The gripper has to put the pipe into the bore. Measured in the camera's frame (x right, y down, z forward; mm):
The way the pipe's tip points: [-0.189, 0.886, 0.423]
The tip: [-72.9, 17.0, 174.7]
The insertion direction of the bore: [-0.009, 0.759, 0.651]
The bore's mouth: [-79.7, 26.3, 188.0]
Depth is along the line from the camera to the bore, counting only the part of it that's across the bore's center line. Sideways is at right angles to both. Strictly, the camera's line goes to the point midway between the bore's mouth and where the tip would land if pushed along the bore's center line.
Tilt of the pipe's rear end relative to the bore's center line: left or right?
Right
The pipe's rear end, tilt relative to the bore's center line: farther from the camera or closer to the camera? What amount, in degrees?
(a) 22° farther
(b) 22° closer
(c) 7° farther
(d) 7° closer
c
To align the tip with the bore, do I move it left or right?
Left
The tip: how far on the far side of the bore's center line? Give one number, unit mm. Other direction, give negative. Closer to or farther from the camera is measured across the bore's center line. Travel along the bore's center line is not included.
-7
